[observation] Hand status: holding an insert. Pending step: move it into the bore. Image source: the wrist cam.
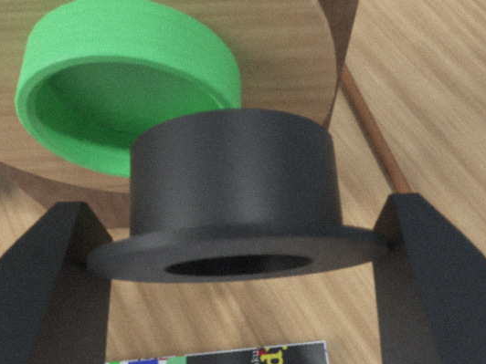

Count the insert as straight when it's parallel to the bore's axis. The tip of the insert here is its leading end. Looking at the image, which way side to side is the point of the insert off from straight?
Left
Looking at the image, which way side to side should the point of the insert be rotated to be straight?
Right
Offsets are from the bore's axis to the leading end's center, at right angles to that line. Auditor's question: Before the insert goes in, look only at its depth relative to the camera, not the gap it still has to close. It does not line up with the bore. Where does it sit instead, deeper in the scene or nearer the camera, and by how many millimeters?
Nearer the camera, 8 mm
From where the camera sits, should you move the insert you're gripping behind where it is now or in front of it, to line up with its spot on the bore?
Behind
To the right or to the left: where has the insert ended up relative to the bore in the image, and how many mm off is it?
To the right, 20 mm
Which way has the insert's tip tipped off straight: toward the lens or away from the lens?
Toward the lens, by 7°.
